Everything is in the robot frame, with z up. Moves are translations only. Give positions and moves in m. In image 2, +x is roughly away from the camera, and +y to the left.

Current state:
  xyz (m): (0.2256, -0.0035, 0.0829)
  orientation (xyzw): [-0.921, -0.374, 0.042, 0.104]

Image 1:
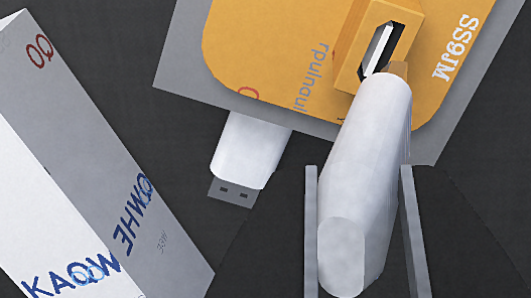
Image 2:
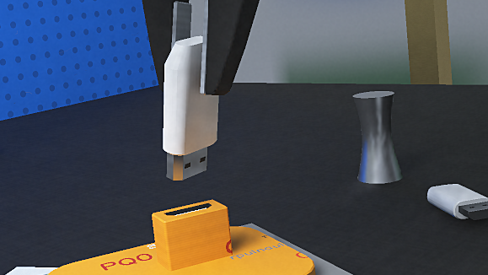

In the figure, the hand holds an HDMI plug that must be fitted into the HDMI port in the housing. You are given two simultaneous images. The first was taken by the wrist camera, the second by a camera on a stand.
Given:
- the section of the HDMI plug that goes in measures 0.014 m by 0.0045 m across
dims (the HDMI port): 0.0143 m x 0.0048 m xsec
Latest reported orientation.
[-0.921, -0.374, 0.042, 0.104]
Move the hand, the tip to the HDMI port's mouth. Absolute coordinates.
(0.2222, -0.0024, 0.0729)
